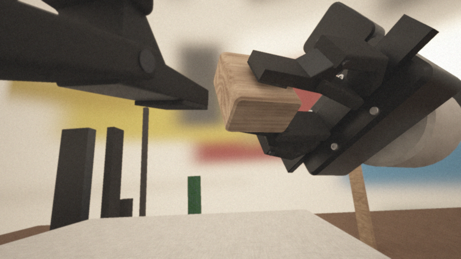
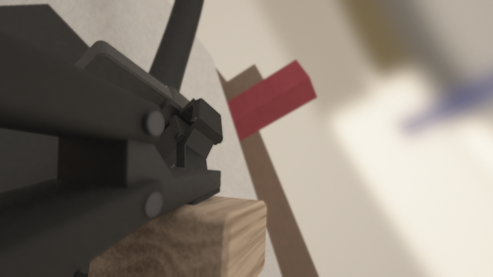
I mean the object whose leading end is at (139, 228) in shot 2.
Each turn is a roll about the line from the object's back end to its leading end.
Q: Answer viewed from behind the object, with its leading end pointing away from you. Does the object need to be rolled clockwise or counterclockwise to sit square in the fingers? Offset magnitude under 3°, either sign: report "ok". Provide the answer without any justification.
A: counterclockwise
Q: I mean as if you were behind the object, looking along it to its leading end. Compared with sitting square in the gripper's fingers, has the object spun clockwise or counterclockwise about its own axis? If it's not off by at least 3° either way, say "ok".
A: clockwise
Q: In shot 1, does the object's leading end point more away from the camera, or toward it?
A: toward
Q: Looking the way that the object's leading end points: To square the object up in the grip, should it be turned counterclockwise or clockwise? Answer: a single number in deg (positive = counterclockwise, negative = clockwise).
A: 9
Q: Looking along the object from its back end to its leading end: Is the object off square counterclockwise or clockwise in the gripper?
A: clockwise
